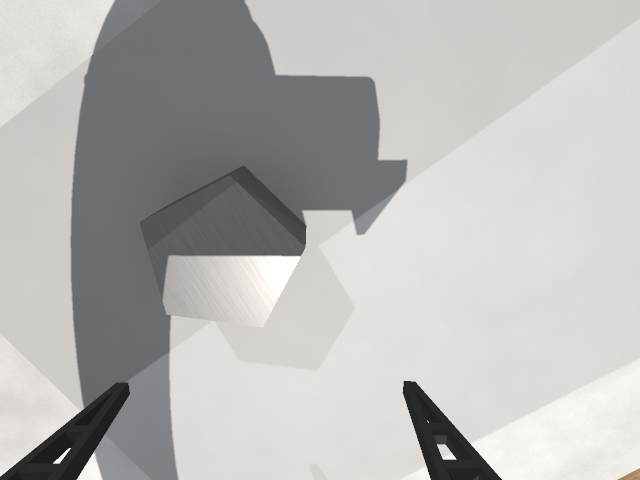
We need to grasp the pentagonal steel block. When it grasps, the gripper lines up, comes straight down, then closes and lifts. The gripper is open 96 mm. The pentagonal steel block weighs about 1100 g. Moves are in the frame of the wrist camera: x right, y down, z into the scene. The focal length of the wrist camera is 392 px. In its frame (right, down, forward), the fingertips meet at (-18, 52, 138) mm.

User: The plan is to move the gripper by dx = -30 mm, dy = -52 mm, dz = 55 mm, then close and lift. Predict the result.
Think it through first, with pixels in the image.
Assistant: Open fingertips: (123, 238) and (319, 240)
Their height above the table: 24 mm
Way in: clear.
The fingers overlap it by 14 mm from their tips.
Width at the pads: 73 mm
Once gripped, the pads press on it about 5° from head-on.
Weight: about 1100 g
Center of mass: (229, 247), 8 mm horizontally from the middle of where it's gripped
The pads can hold that.
Answer: It's held firmly, and lifts cleanly.
